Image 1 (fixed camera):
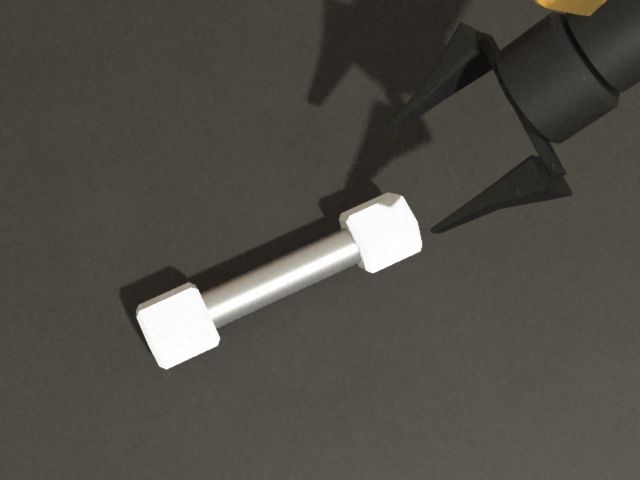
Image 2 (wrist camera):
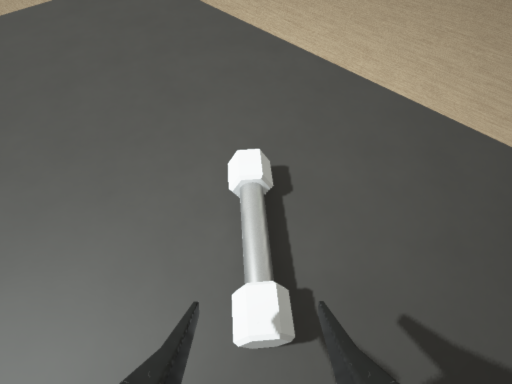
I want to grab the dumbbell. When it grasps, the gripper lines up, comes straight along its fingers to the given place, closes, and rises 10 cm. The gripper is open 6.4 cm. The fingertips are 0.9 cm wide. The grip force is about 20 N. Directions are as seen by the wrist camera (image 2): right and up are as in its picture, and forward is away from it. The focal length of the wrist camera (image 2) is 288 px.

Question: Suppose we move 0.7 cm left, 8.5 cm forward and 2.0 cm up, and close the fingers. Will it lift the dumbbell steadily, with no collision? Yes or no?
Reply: No
